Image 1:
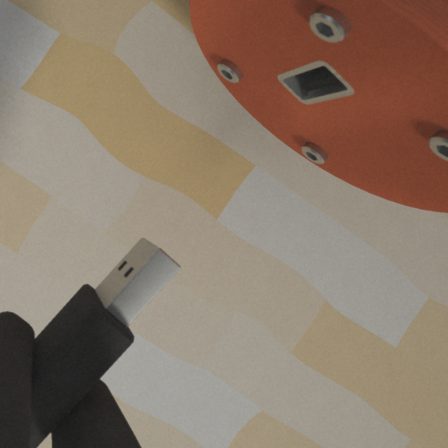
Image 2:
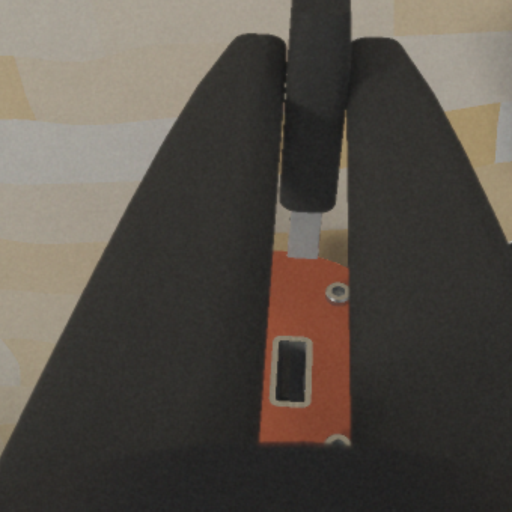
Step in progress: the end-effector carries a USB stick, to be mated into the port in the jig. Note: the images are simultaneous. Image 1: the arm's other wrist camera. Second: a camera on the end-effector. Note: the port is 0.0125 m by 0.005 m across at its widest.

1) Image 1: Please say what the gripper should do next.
It's lined up and straight, so push it straight in.
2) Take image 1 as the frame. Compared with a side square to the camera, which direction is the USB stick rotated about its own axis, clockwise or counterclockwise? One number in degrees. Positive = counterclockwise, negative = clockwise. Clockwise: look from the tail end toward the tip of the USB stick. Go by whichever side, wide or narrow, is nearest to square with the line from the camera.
-17
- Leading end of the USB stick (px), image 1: [160, 250]
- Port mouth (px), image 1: [313, 84]
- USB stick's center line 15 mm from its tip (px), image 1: [96, 322]
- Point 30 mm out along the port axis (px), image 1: [178, 232]
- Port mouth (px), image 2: [291, 370]
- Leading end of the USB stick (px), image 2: [303, 229]
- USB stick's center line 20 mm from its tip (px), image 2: [312, 127]
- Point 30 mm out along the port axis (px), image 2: [301, 248]
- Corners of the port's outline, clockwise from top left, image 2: [278, 340], [306, 341], [304, 402], [275, 400]
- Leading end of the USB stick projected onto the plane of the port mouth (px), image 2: [291, 370]
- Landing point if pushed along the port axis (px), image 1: [312, 83]
